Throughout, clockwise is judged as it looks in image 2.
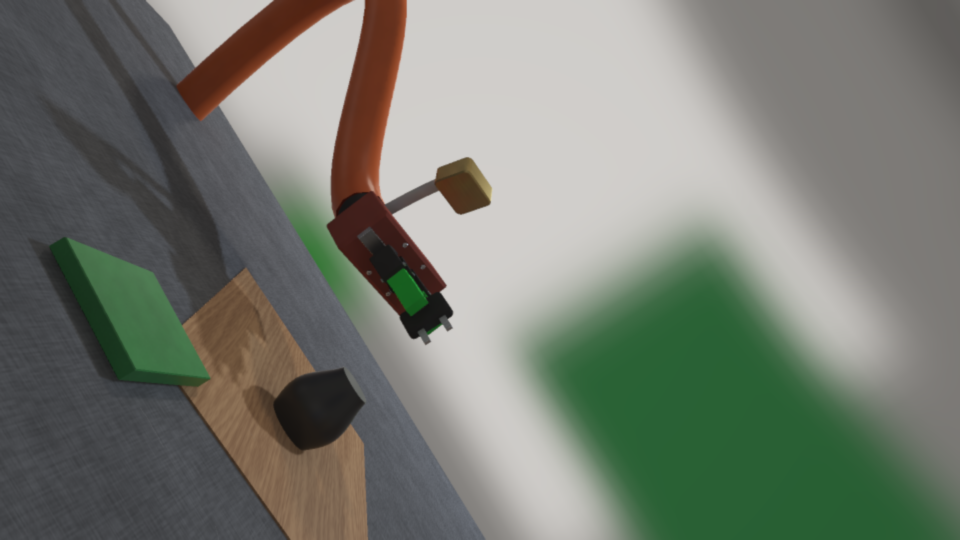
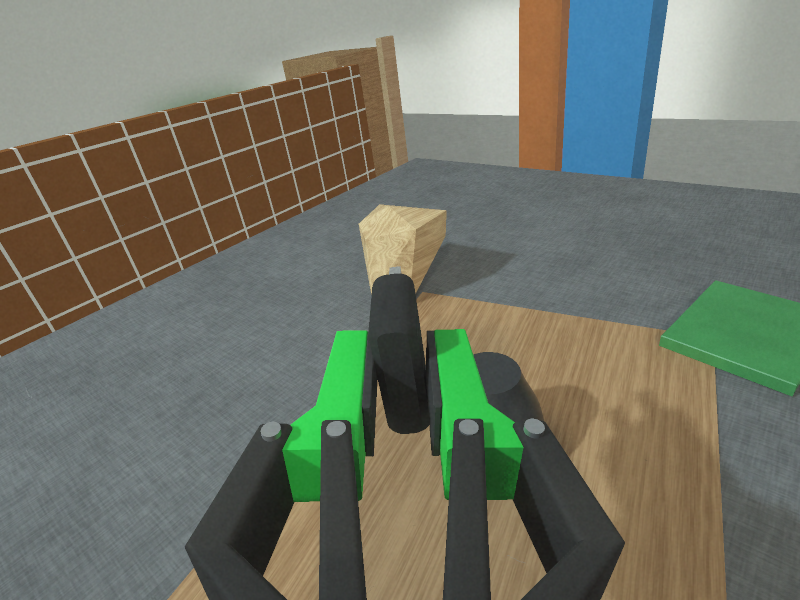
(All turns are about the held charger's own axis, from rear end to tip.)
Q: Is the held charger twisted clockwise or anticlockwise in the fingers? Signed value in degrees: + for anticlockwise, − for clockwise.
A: 7.3
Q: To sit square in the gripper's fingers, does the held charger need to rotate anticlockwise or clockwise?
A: Clockwise
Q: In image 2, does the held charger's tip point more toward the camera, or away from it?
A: Away
